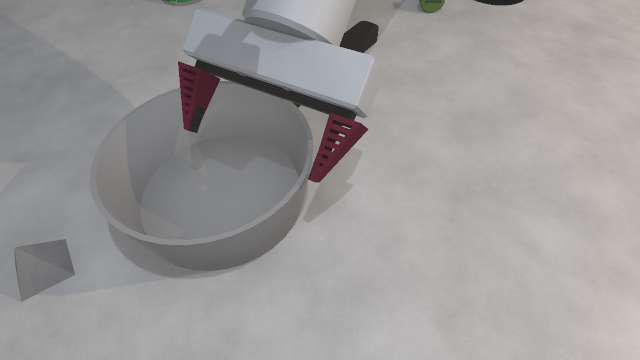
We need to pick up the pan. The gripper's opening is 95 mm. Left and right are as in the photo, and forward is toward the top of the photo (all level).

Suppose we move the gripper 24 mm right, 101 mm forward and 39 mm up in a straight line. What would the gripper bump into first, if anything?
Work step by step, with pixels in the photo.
Path of the gripper's tip: (248, 154) to (286, 22)
Height above the table: 56 mm to 95 mm
Nothing is in the way.
Answer: Nothing
